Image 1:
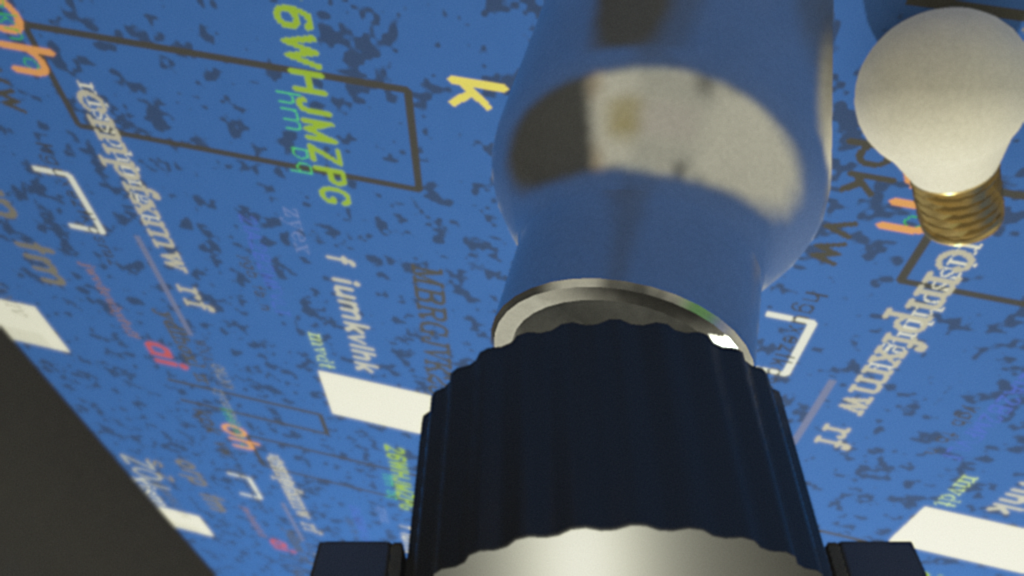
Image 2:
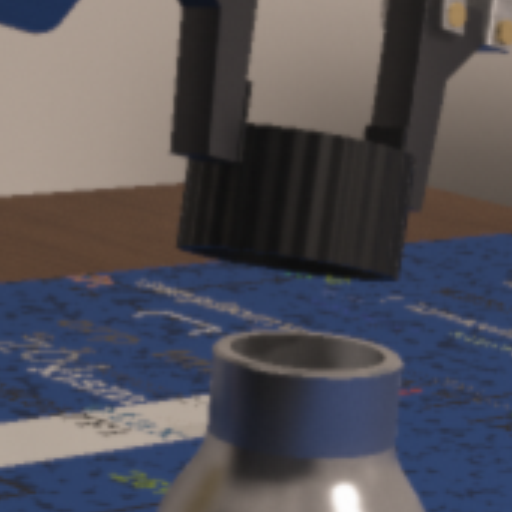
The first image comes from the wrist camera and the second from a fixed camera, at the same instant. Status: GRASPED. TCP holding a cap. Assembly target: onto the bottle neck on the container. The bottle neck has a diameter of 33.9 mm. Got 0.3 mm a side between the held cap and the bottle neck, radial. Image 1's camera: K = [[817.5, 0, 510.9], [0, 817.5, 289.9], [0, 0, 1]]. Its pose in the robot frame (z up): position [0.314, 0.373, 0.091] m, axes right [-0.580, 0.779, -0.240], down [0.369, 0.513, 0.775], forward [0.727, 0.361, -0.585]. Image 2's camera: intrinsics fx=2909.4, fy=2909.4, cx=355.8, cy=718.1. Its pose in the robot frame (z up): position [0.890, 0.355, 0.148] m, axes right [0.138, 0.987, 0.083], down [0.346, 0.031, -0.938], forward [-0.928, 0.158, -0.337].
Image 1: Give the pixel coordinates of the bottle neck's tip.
(617, 367)
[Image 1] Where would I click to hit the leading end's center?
(600, 442)
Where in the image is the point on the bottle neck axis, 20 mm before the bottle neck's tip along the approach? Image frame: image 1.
(588, 512)
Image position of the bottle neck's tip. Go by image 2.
(307, 351)
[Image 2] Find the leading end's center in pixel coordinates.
(287, 263)
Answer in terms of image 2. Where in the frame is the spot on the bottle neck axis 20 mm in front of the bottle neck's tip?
(316, 239)
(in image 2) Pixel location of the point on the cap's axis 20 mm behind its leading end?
(303, 151)
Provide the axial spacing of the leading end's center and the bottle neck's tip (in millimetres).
14.4 mm
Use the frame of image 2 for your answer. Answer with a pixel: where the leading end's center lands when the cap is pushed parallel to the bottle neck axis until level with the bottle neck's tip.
(281, 343)
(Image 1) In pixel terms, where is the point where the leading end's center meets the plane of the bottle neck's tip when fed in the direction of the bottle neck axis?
(621, 338)
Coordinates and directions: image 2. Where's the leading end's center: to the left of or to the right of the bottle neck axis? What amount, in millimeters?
left, 4.8 mm
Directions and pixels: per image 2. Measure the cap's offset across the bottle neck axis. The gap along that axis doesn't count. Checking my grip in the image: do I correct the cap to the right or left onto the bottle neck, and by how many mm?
Right, 4.8 mm
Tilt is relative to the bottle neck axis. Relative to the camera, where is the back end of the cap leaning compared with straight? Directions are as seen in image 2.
Away from the camera
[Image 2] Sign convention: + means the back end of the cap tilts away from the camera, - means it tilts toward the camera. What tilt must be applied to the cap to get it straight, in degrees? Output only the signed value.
-15.2
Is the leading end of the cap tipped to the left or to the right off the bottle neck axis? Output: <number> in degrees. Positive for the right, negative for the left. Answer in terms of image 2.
-3.6
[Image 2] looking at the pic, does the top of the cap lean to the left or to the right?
right
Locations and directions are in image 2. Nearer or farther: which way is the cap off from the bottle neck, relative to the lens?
Farther
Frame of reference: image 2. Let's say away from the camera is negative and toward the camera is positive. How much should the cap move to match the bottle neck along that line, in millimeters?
+4.7 mm
